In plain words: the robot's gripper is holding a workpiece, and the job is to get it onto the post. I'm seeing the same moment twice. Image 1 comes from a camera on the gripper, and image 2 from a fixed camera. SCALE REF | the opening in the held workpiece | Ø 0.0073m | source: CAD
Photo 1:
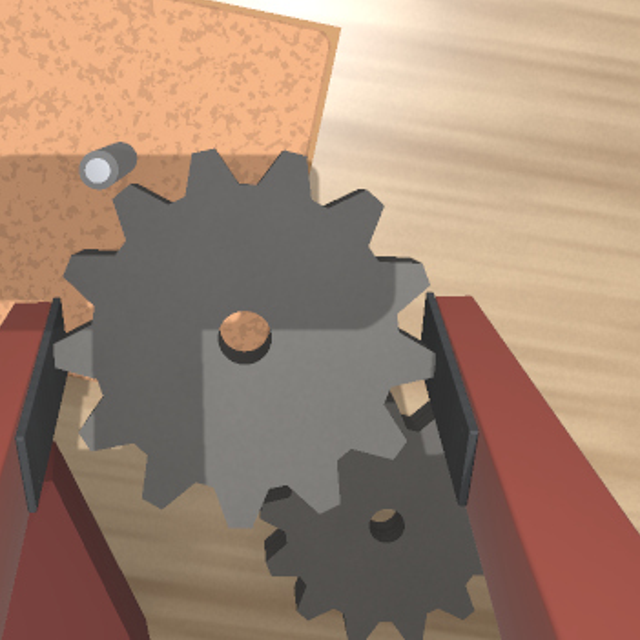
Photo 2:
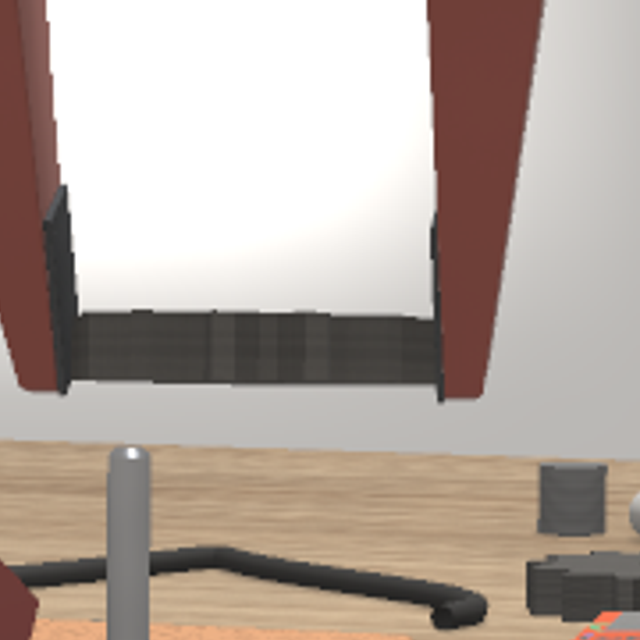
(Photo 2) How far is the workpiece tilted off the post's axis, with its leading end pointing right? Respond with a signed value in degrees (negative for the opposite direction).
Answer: 0

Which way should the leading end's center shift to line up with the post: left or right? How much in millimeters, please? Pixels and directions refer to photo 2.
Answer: 18.4 mm left

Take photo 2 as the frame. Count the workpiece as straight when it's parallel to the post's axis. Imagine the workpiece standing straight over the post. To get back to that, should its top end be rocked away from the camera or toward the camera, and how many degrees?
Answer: Toward the camera, 5 degrees.

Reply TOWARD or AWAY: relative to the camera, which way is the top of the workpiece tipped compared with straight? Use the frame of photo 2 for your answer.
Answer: AWAY

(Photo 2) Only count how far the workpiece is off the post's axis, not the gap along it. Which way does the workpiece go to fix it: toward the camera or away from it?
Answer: Away from the camera, 25.7 mm.

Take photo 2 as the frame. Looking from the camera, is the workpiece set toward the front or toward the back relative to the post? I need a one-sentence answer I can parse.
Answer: It is set toward the front.
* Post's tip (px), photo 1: (97, 170)
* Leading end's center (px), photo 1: (244, 326)
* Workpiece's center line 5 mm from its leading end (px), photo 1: (244, 332)
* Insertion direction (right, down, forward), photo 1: [0.00, -0.10, 1.00]
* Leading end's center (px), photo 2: (260, 382)
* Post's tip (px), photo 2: (129, 447)
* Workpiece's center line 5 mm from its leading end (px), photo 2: (260, 348)
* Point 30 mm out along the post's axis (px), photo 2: (131, 245)
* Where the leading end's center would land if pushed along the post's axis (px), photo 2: (259, 462)
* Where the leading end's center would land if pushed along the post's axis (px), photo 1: (243, 308)
